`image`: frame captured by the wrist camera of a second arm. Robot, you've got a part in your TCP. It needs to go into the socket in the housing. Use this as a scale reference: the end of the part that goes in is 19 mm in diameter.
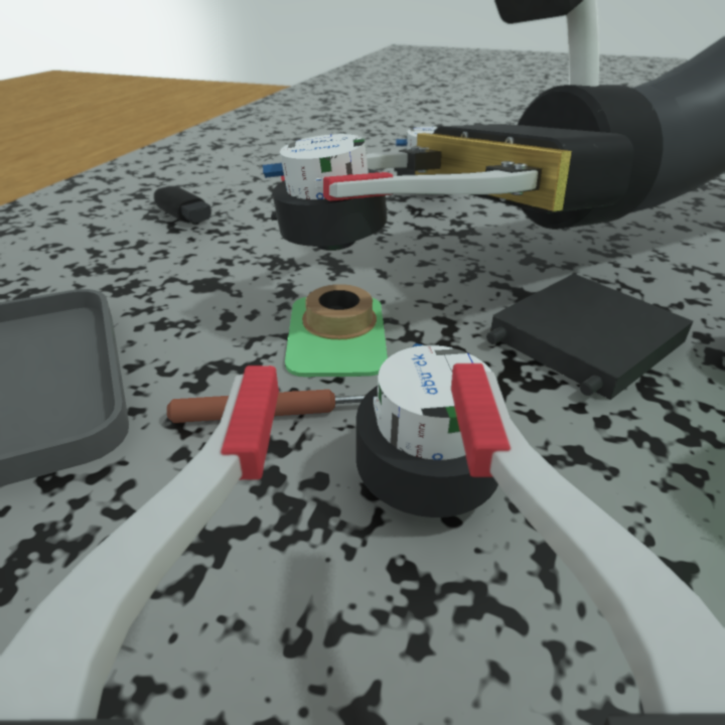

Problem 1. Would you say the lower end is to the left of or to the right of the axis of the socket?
left
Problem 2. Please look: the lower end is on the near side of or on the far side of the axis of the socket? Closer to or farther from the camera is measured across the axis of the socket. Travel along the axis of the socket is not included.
far side
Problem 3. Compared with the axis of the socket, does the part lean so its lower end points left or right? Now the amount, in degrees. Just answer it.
right, 7°
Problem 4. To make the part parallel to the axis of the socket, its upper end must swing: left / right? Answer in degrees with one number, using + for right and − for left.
7
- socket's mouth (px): (339, 299)
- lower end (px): (336, 242)
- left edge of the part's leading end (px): (316, 244)
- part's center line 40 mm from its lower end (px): (323, 152)
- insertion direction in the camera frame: [-0.01, 0.82, 0.57]
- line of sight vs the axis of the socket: 61°
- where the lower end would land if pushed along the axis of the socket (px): (337, 294)
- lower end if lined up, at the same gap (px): (338, 247)
